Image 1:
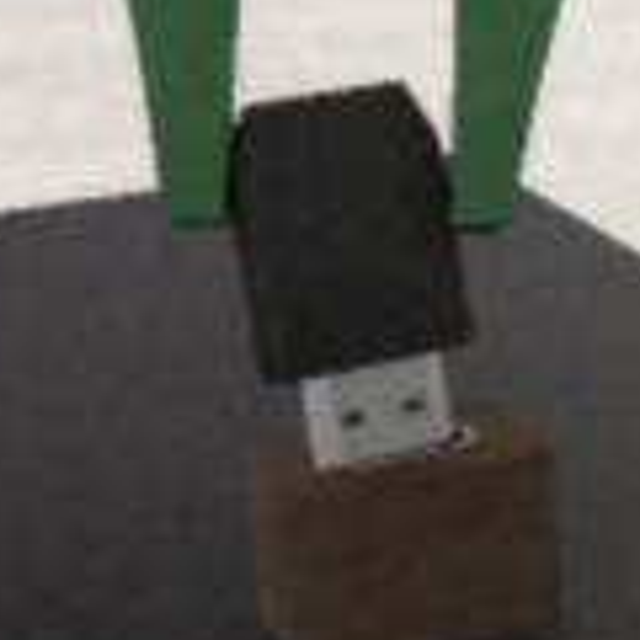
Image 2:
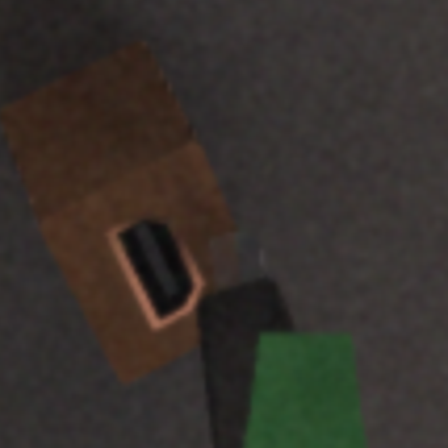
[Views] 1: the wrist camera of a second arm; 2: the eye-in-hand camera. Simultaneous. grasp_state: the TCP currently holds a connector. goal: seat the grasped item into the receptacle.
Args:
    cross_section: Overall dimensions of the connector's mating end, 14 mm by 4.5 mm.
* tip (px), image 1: [384, 454]
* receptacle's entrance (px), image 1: [398, 448]
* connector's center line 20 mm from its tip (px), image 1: [349, 252]
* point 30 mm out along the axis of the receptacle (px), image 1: [378, 161]
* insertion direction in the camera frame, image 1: [0.05, 0.99, 0.16]
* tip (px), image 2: [247, 271]
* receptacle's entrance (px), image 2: [159, 266]
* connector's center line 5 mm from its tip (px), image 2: [254, 311]
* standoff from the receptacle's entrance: 3 mm
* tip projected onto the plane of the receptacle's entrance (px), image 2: [238, 254]
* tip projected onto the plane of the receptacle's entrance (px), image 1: [386, 481]

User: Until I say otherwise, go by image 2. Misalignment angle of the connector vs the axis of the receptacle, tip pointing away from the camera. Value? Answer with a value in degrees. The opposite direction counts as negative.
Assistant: -1

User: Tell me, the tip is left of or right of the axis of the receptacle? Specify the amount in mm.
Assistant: 8 mm right

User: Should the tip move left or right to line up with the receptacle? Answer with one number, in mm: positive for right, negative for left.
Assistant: -8

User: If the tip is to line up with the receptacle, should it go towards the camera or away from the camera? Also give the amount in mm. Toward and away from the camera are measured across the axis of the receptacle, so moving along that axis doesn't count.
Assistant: 4 mm towards

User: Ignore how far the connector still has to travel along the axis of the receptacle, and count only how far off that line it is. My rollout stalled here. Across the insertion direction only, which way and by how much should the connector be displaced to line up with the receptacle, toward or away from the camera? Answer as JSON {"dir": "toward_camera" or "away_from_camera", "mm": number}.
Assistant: {"dir": "toward_camera", "mm": 4}

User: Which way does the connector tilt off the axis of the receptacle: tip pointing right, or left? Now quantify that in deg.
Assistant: 14 deg right

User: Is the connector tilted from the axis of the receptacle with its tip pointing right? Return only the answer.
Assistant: yes

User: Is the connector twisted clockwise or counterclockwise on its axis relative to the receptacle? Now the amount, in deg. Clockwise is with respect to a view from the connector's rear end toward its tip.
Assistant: 0 deg
